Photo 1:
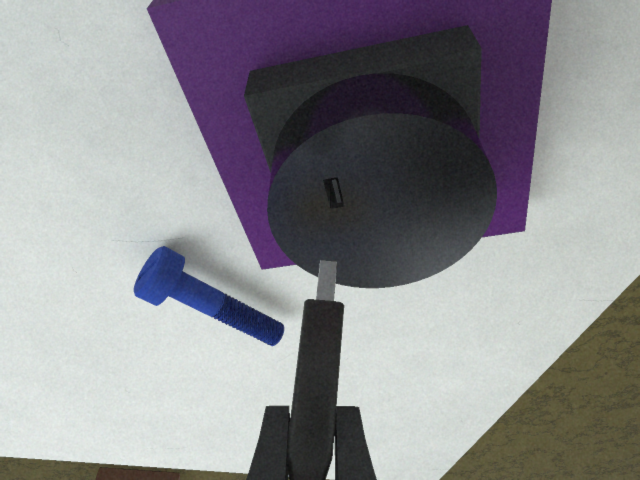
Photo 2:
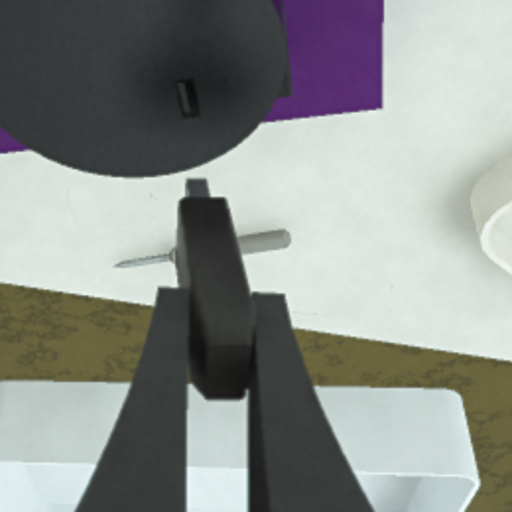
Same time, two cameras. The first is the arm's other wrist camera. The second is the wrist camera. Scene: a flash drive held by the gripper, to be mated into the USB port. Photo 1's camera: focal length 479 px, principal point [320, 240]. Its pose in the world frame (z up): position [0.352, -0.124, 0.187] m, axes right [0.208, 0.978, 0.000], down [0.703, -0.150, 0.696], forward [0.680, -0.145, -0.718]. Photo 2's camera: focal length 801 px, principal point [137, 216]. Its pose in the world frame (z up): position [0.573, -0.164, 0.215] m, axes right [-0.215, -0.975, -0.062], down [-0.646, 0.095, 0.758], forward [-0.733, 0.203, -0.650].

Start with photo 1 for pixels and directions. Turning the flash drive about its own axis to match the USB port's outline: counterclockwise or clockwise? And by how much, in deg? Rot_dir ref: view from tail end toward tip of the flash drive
13° counterclockwise
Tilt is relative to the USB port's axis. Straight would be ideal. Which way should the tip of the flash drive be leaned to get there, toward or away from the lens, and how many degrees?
Away from the lens, 17°
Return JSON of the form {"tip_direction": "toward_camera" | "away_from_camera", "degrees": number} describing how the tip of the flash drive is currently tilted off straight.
{"tip_direction": "toward_camera", "degrees": 17}
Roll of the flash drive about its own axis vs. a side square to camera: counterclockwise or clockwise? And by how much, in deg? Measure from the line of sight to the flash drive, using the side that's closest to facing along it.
1° counterclockwise
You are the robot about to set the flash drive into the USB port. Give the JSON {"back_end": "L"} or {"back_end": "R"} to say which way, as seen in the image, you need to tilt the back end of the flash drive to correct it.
{"back_end": "R"}
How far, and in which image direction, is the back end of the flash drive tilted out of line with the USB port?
6° to the left
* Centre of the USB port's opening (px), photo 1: [334, 193]
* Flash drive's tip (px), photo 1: [328, 269]
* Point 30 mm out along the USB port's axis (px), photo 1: [336, 261]
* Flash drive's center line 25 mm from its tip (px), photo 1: [319, 361]
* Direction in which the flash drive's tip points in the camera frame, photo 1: [0.10, -0.87, 0.48]
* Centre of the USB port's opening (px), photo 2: [187, 99]
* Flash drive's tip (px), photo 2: [194, 201]
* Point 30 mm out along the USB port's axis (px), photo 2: [184, 190]
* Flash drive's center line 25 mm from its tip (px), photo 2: [207, 270]
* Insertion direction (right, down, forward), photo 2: [0.06, -0.76, 0.65]
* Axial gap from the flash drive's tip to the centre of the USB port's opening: 0.033 m
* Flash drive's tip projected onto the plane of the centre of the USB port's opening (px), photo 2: [197, 99]
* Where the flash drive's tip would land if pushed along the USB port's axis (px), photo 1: [327, 193]
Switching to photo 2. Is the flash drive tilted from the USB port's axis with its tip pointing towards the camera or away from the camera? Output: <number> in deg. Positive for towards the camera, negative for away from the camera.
-17
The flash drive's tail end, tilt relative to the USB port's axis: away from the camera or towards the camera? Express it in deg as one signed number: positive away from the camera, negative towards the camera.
-17
